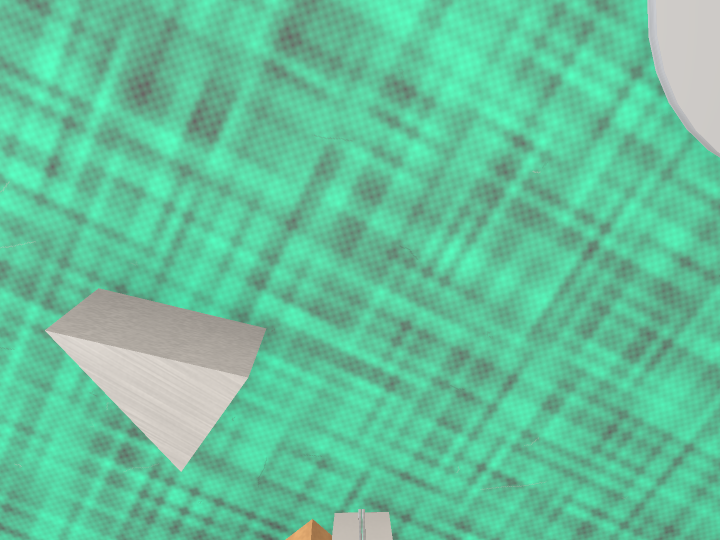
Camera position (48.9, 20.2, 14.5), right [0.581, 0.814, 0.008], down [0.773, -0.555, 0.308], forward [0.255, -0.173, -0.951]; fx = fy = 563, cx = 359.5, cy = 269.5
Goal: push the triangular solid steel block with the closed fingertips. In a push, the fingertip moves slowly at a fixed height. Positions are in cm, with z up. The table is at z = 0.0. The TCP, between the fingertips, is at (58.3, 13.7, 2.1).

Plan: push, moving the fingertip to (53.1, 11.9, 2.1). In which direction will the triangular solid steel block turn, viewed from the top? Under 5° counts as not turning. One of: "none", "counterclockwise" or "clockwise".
clockwise
